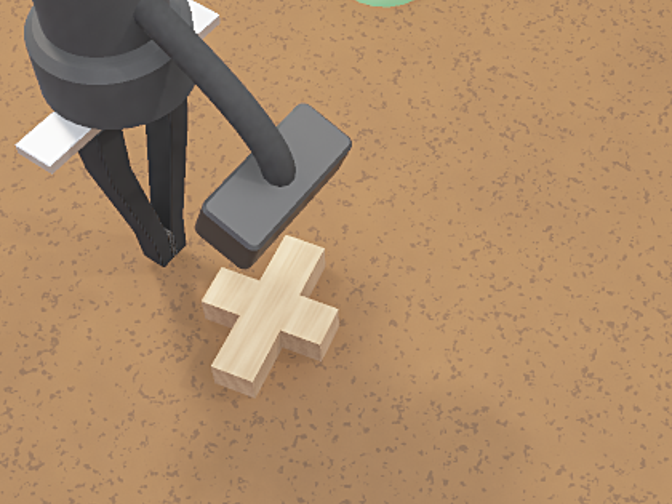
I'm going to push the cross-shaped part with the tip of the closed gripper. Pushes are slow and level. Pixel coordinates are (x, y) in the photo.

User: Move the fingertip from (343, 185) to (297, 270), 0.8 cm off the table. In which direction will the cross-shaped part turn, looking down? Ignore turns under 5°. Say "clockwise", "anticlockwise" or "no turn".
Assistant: no turn
